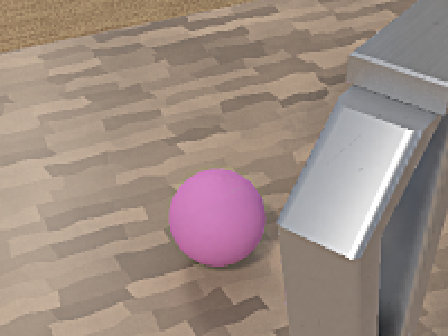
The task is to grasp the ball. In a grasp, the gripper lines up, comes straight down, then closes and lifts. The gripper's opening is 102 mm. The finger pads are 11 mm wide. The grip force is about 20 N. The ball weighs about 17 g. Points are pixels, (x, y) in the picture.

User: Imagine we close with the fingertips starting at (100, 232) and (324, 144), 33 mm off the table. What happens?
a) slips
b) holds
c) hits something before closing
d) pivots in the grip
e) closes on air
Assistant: a
